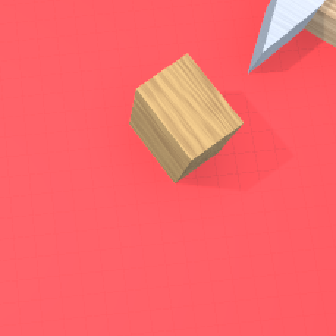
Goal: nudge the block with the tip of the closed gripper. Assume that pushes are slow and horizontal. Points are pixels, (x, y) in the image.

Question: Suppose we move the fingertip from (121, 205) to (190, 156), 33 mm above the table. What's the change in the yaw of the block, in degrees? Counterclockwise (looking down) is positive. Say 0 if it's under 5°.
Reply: 20
